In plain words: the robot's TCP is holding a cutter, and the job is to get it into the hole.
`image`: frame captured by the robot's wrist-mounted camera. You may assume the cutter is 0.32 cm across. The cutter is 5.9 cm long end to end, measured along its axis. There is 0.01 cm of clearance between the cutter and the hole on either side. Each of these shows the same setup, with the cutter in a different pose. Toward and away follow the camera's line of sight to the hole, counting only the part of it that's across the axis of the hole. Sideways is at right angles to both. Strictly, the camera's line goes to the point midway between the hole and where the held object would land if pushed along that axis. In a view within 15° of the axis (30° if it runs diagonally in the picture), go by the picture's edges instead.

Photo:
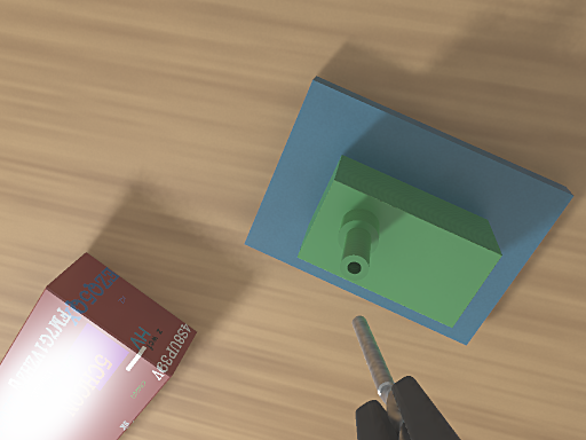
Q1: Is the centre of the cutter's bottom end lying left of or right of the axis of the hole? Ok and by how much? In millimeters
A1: 2.5 mm right

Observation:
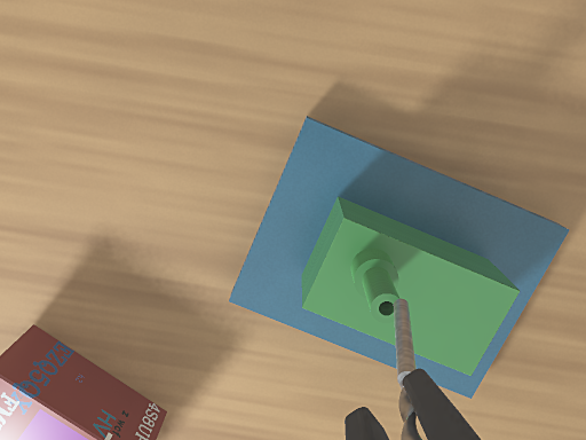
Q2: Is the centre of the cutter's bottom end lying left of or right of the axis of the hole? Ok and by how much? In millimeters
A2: 3.1 mm right

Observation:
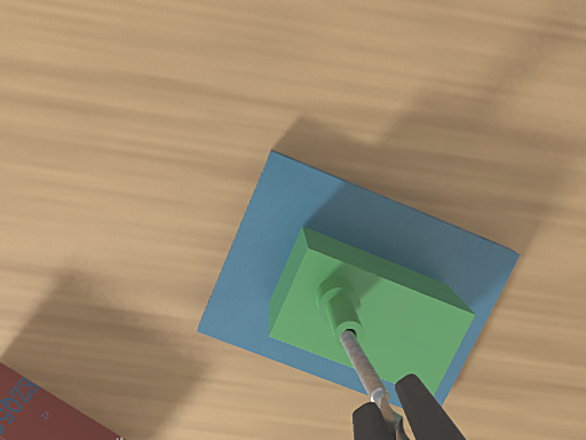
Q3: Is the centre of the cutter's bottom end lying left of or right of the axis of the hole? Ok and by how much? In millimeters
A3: 0.7 mm left

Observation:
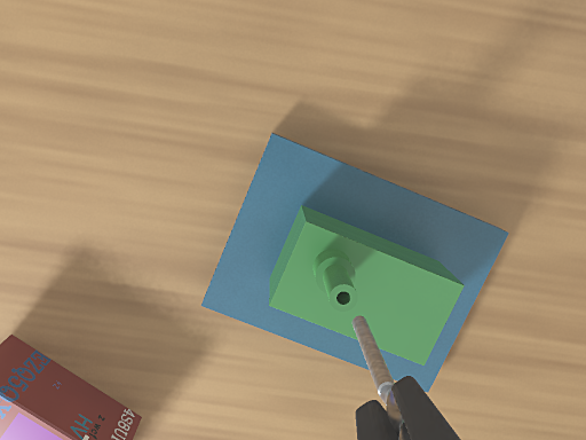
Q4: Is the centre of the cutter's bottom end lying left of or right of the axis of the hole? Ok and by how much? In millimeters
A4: 1.4 mm right
